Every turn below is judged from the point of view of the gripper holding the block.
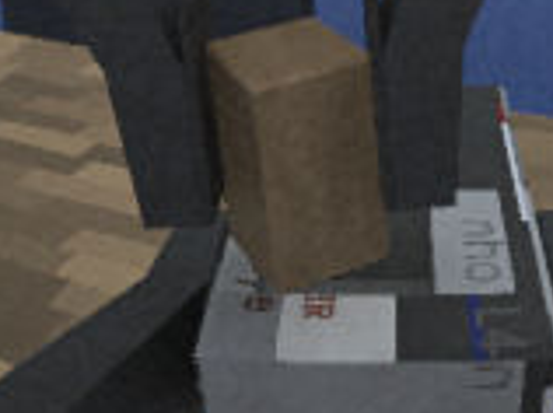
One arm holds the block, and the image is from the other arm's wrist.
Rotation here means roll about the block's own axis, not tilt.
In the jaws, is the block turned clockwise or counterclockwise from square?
counterclockwise
